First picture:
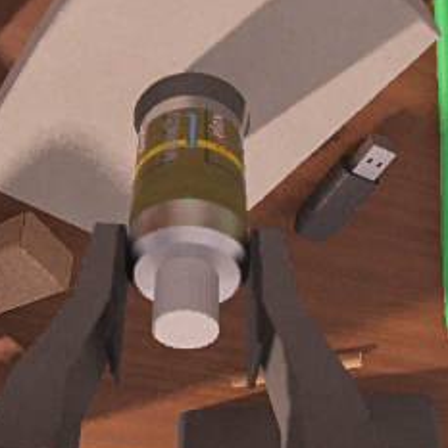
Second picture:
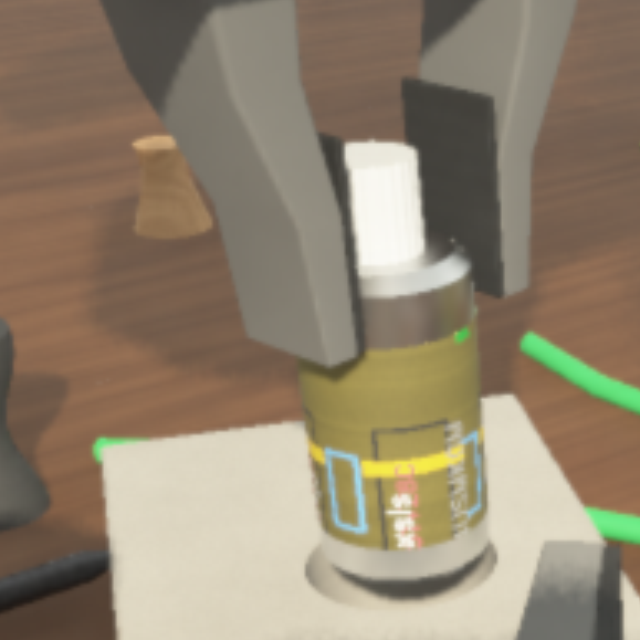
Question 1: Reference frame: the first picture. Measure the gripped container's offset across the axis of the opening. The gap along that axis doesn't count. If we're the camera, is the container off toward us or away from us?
away from us
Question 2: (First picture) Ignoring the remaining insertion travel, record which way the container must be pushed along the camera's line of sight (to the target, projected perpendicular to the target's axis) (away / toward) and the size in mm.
Toward, 1 mm
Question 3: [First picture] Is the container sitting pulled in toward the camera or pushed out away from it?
Pushed out away from the camera, 1 mm.
